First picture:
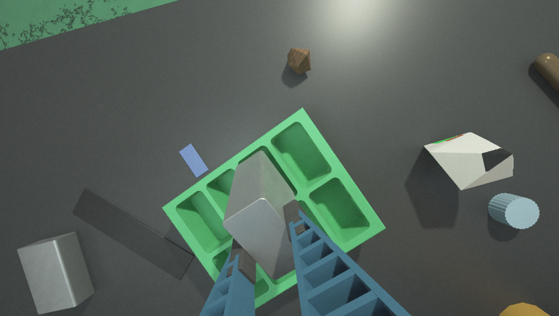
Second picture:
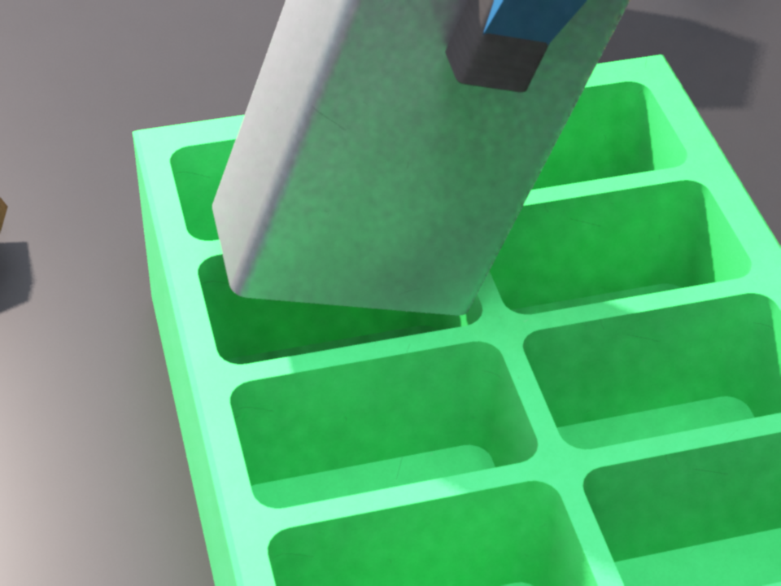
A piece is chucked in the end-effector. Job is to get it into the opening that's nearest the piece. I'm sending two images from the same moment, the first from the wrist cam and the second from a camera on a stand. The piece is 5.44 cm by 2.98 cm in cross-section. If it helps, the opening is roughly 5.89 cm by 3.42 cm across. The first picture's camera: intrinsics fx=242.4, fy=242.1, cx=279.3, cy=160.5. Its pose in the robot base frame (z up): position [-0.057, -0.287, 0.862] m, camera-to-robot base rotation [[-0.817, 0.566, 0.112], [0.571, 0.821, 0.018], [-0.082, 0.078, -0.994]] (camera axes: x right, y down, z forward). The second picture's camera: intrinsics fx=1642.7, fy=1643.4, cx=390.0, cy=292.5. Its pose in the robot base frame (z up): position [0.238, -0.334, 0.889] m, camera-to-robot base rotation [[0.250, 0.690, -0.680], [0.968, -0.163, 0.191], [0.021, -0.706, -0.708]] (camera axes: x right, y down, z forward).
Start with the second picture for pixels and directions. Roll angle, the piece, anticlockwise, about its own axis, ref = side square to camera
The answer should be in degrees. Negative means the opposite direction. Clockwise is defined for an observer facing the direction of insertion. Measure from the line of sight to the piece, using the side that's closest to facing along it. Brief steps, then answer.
Across its tip, its midline runs from (220, 247) to (454, 269)
Square to the camera, that would run from (225, 208) to (455, 309)
So it's rolled about 28° anticlockwise
Answer: 28
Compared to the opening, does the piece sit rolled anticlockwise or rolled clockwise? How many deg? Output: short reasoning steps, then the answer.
Across its tip, its midline runs from (220, 247) to (454, 269)
Matched to the opening, that would run from (220, 249) to (453, 267)
So it's rolled about 1° clockwise
Answer: 1° clockwise
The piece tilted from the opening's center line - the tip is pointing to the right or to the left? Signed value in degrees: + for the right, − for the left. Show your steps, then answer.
Tip at (340, 258)
50 mm back along its center line: (420, 77)
If it were straight, that would be at (340, 73)
The difference has a component of 80.0 px to the right
At about 5.1 px/mm, that's 80.0 / 5.1 = 15.7 mm
Its rear end leans asin(15.7 / 50) = 18° that way, so its tip points to the left
Answer: -18
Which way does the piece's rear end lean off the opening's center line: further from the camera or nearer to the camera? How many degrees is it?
3° further
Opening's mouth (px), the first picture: (267, 178)
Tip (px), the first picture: (265, 180)
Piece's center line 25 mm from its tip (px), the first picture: (266, 193)
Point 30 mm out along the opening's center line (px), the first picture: (262, 184)
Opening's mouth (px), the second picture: (338, 289)
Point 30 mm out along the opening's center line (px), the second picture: (338, 187)
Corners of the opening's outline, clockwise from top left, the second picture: (193, 258), (445, 218), (488, 321), (221, 368)
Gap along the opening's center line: 10.0 mm
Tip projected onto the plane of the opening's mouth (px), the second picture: (340, 291)
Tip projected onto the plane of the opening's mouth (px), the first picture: (267, 179)
